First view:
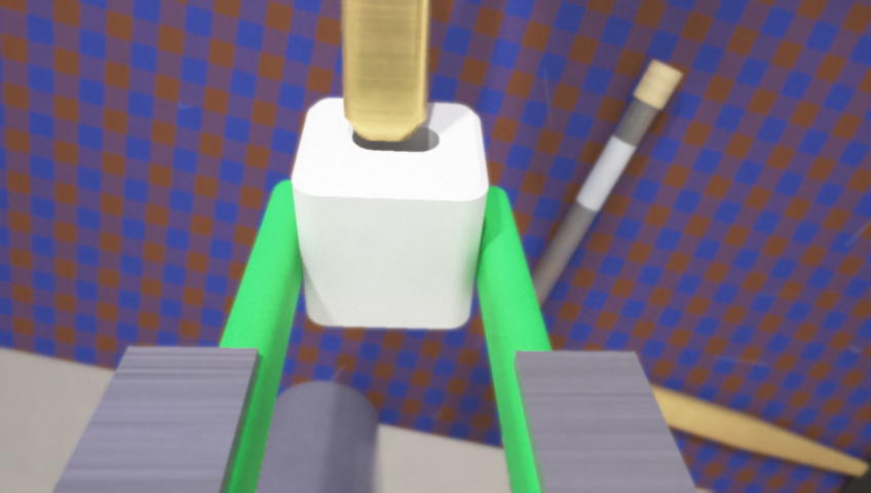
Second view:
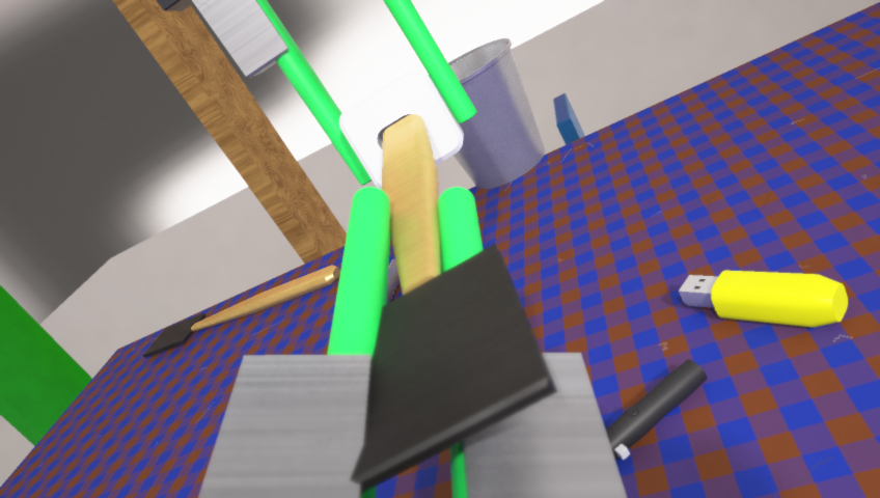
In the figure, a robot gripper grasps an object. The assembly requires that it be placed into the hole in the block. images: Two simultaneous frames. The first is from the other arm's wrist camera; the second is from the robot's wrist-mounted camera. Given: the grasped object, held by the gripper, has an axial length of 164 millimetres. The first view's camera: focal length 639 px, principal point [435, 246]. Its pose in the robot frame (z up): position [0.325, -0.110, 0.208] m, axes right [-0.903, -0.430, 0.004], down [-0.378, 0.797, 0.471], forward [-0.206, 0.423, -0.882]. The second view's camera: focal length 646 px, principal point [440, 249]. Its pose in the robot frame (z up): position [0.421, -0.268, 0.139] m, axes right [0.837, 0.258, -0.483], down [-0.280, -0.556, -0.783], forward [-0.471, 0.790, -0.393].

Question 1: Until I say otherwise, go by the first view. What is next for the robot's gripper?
Tilt the object's tail end 13° towards the camera, pivoting on its leading end. Move the object 2.2 mm right and 0.6 mm away from the camera. Then guide it straight in.

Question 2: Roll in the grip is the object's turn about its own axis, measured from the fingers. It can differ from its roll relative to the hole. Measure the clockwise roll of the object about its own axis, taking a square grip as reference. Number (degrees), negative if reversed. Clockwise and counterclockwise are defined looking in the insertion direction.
-31
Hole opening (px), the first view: [396, 138]
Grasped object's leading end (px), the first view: [384, 136]
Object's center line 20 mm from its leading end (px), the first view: [386, 29]
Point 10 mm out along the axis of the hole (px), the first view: [397, 91]
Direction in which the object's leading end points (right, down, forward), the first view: [-0.05, 0.87, 0.48]
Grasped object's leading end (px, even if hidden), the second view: [403, 128]
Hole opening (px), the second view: [399, 133]
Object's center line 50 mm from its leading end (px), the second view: [408, 169]
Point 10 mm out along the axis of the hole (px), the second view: [396, 134]
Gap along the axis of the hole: 0.7 mm
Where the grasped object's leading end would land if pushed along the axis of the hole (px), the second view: [404, 128]
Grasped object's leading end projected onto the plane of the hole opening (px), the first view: [384, 139]
